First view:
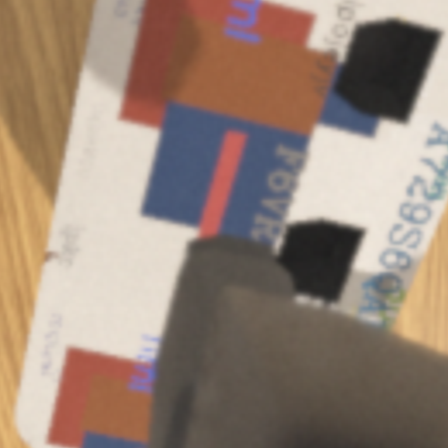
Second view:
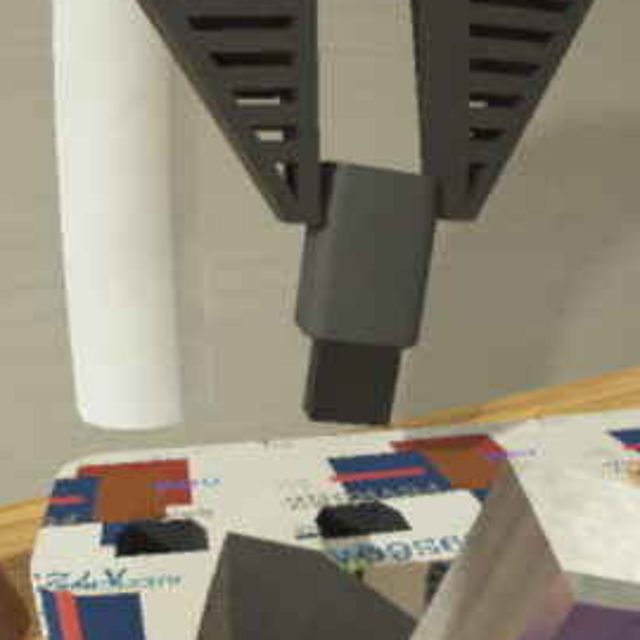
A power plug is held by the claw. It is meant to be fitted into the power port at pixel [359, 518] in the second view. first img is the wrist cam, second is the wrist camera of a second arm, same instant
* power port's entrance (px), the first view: (315, 259)
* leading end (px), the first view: (219, 279)
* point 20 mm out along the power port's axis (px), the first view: (327, 346)
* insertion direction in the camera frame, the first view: [0.00, -0.48, 0.88]
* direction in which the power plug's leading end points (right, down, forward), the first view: [-0.05, -0.34, 0.94]
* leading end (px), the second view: (342, 414)
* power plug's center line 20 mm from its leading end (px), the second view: (361, 290)
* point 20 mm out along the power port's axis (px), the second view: (360, 388)
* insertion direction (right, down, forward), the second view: [0.04, 0.96, 0.29]
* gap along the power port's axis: 11.7 mm
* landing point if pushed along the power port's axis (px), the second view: (342, 482)
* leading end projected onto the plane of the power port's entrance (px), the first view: (221, 233)
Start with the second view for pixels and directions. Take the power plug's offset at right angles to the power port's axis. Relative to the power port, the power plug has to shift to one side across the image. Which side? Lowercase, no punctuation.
right
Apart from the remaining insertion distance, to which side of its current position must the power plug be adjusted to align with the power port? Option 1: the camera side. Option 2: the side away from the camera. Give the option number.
1
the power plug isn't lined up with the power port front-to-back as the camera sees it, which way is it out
back, away from the camera
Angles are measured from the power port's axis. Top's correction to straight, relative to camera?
2° toward the camera.
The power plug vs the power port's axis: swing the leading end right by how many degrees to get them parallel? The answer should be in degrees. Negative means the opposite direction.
9
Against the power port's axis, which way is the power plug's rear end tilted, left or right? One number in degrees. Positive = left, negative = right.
-9
